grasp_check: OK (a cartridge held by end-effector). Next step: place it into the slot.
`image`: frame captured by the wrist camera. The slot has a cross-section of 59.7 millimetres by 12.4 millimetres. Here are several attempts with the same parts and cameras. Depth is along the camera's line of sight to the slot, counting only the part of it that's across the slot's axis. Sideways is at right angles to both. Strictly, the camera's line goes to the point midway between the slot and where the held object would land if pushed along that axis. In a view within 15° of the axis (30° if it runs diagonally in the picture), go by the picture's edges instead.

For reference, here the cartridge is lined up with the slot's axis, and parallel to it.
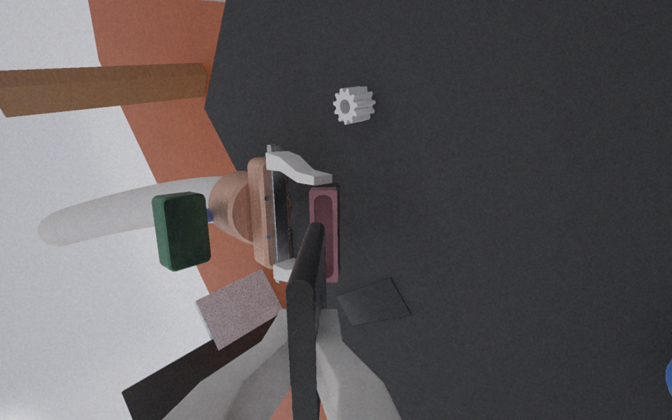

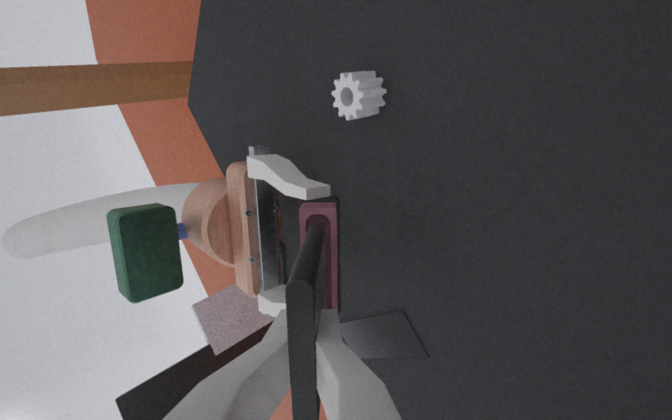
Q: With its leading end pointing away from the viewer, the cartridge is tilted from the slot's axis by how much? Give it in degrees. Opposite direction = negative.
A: 0
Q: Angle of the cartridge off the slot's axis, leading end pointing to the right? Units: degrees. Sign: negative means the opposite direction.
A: 0
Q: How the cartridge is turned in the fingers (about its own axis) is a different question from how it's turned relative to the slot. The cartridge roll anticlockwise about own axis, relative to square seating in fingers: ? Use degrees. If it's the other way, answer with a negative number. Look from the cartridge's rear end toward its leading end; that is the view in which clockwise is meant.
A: 0
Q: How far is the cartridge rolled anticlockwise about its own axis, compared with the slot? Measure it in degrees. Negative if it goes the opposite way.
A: 0
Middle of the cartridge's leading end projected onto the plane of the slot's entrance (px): (319, 271)

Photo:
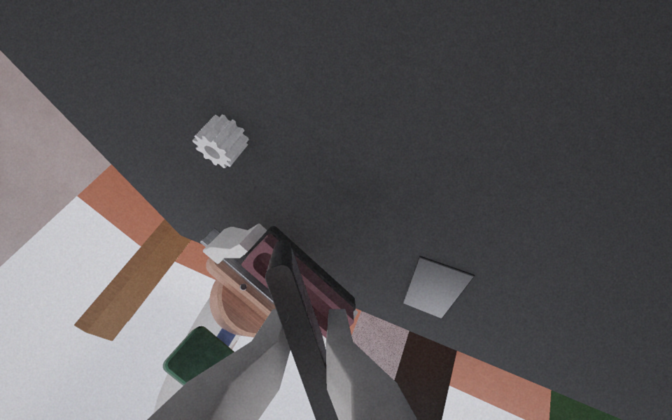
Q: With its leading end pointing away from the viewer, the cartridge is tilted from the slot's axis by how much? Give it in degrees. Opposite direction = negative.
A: 14
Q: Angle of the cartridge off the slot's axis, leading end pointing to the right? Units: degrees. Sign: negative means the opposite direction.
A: -6
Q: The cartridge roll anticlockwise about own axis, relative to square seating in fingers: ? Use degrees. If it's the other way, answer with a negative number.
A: 18
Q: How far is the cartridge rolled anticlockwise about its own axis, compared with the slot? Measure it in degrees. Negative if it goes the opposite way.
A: -28
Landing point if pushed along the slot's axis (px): (300, 285)

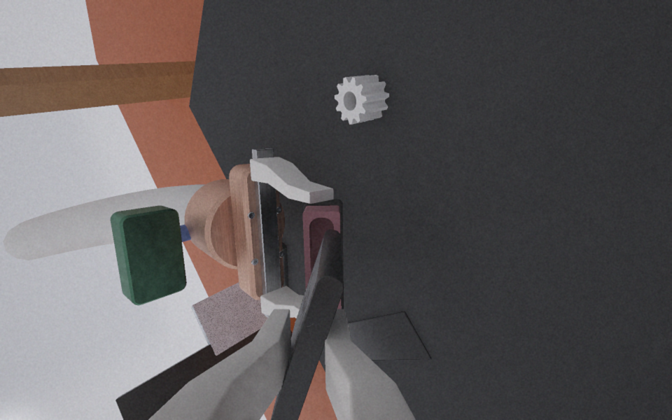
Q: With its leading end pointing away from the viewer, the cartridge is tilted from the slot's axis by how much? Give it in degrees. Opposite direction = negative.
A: 4
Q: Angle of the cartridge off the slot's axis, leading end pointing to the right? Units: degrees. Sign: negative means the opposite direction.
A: 0
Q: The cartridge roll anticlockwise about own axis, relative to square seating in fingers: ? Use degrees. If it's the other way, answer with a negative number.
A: -19
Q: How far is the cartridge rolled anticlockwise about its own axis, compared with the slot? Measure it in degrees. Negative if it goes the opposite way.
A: -19
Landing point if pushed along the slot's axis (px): (318, 275)

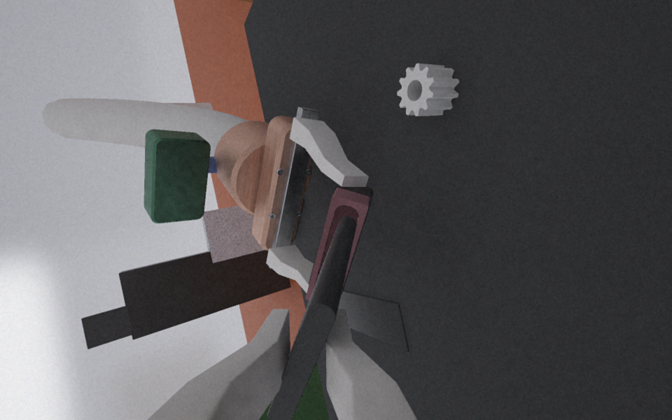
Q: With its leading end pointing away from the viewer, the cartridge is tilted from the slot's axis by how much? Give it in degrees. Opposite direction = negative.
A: 0
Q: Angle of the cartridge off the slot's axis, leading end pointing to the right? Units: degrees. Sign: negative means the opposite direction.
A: 0
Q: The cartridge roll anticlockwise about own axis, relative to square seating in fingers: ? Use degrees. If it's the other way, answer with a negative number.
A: -20
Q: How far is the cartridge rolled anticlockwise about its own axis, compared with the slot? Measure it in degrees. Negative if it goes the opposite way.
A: -5
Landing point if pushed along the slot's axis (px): (335, 253)

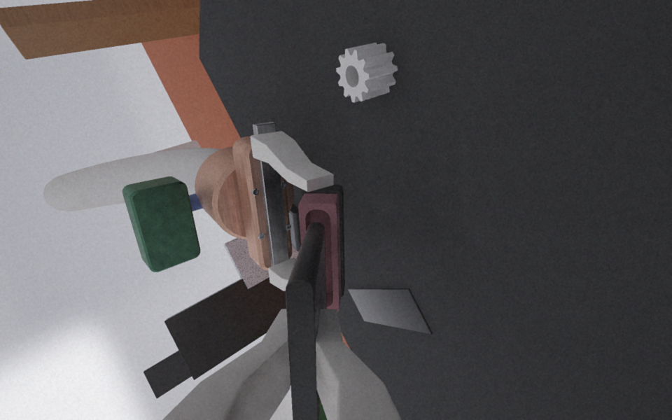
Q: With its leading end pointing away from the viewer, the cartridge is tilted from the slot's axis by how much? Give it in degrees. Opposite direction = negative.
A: 12
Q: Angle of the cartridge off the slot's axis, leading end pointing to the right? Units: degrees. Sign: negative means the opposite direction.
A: -2
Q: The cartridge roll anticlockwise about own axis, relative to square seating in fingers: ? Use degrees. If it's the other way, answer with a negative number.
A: 0
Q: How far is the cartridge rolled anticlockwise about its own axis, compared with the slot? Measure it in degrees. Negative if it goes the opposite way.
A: 0
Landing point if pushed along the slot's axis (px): (320, 266)

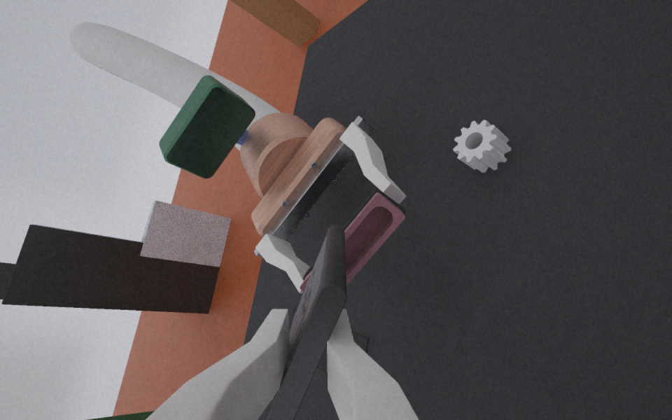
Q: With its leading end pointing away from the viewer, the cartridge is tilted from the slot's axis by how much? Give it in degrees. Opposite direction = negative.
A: -3
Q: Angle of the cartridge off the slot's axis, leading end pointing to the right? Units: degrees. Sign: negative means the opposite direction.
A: -8
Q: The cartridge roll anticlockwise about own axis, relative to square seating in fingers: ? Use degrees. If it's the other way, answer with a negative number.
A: -22
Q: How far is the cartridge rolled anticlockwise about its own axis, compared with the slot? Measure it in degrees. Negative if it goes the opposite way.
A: 17
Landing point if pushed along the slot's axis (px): (321, 269)

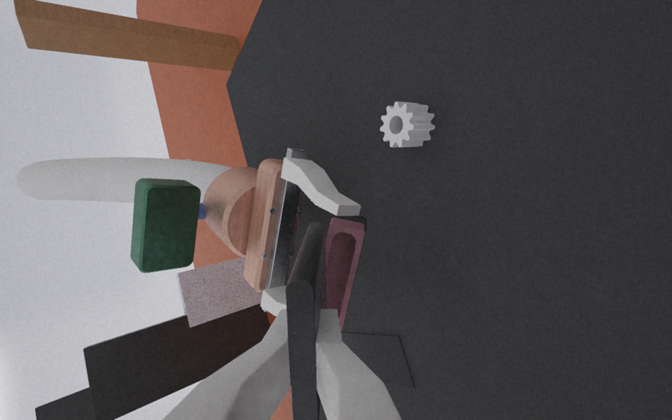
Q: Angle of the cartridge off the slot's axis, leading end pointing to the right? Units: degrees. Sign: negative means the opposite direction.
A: -3
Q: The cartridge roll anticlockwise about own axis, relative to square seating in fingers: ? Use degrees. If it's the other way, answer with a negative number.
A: 0
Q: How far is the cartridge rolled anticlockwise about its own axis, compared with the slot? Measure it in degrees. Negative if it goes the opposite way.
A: 12
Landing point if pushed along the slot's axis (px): (319, 269)
